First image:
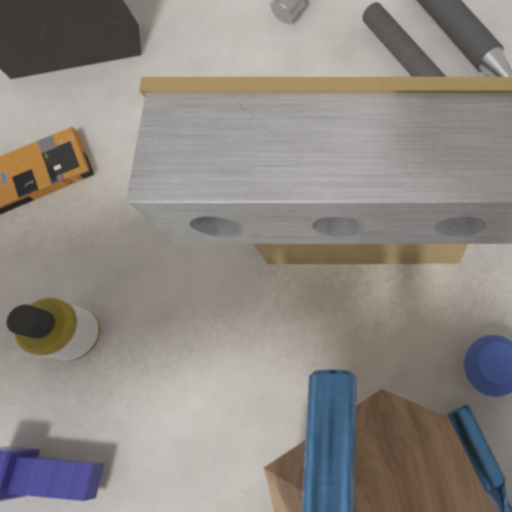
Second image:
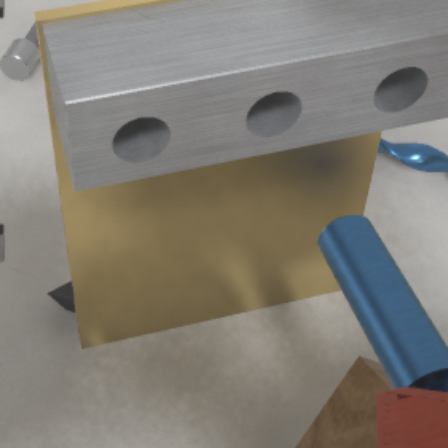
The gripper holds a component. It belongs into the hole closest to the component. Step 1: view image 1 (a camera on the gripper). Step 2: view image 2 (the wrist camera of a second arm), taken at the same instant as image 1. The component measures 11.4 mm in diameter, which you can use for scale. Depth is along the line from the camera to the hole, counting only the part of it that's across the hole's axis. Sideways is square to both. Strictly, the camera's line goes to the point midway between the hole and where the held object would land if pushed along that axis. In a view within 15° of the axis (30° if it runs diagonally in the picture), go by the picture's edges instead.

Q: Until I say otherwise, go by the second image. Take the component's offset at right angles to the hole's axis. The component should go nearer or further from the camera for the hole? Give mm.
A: Further, 0.8 mm.
